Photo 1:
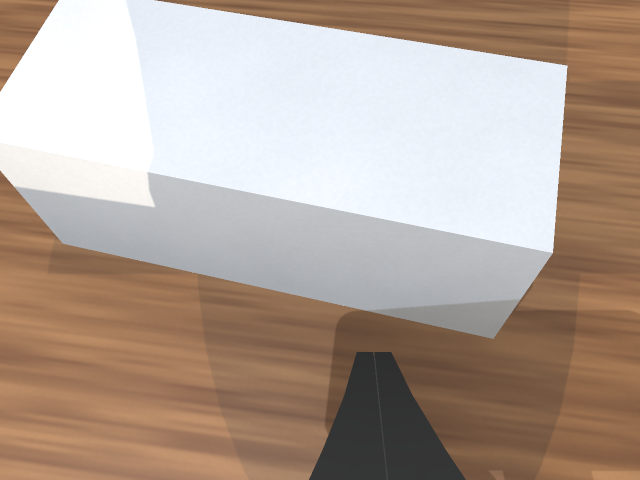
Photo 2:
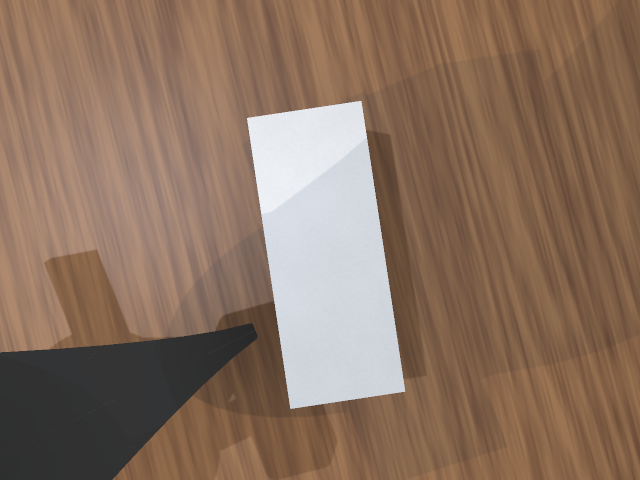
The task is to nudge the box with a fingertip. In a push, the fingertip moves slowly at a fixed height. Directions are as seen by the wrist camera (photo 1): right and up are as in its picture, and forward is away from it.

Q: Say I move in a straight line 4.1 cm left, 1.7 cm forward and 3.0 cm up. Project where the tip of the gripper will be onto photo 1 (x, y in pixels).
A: [173, 215]

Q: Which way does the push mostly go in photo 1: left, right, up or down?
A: left

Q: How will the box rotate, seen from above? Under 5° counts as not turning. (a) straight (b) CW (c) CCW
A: b

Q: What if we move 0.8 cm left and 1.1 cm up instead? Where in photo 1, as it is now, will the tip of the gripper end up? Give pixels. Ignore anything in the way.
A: [327, 314]
